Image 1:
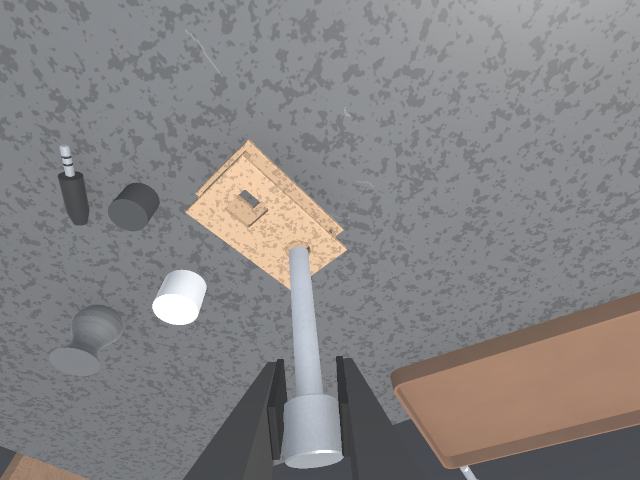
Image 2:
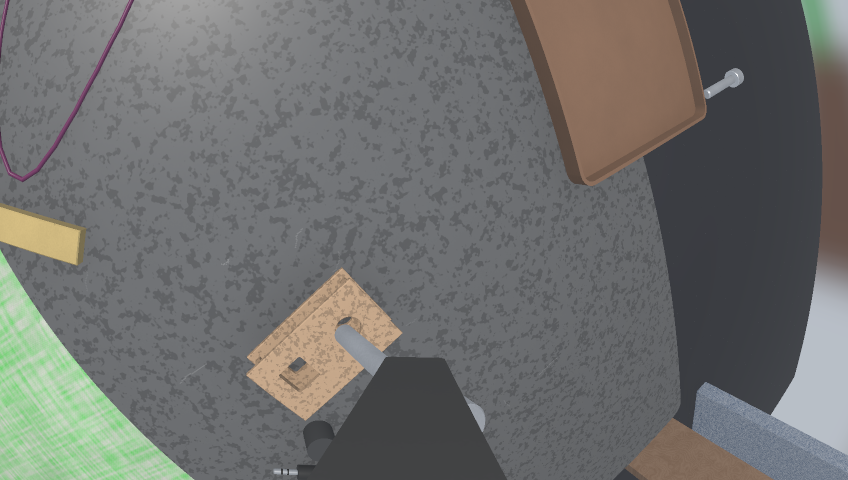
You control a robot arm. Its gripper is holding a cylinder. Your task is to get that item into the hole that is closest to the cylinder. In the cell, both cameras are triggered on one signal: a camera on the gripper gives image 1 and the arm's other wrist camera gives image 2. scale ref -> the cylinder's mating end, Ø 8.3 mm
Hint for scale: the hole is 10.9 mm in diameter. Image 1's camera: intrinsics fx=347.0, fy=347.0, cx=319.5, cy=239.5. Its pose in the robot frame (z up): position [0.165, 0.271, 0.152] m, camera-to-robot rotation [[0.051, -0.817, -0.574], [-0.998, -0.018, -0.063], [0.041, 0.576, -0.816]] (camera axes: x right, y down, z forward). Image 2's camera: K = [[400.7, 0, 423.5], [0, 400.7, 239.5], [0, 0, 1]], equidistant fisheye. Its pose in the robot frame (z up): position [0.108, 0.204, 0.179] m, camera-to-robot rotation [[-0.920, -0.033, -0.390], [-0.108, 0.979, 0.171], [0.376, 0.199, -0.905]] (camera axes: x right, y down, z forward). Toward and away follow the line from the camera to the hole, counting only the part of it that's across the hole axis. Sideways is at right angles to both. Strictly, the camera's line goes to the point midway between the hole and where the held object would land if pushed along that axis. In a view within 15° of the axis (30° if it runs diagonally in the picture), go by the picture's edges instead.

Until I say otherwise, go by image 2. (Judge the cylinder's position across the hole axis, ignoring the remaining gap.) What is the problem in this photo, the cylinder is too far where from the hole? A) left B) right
A

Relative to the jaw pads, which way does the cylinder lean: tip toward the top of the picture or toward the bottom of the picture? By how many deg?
down, 4 degrees

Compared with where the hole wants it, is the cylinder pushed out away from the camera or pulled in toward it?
Pulled in

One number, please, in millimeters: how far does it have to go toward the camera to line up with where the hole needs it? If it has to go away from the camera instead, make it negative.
-1.9 mm

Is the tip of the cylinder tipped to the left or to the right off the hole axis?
left
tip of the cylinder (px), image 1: x=298, y=251
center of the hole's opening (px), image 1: x=297, y=251
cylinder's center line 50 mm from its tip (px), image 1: x=307, y=363
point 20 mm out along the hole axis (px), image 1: x=296, y=281
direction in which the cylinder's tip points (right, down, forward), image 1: [-0.10, -0.71, 0.70]
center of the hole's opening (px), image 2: x=349, y=329
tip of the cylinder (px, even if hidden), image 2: x=343, y=333
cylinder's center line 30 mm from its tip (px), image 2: x=375, y=362
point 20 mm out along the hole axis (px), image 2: x=360, y=351
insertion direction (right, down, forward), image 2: [-0.38, -0.20, 0.90]
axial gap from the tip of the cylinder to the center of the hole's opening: 4.4 mm
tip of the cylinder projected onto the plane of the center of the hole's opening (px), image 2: x=341, y=328
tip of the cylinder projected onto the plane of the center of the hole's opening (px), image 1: x=298, y=245
